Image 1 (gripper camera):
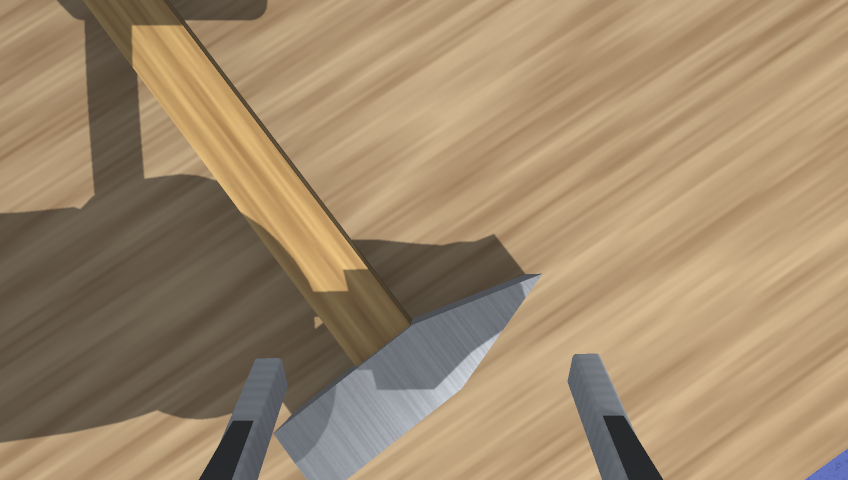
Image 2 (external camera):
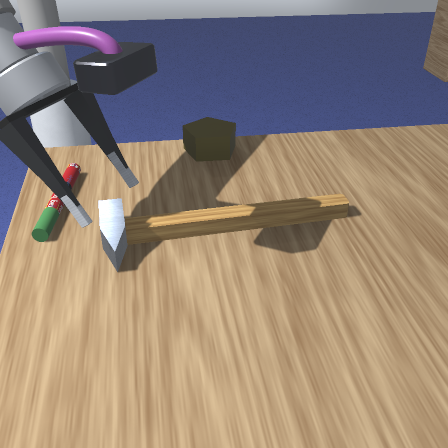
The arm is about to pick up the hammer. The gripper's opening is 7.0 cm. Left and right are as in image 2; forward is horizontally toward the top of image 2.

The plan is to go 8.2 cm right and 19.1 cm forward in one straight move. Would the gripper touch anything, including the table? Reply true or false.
false
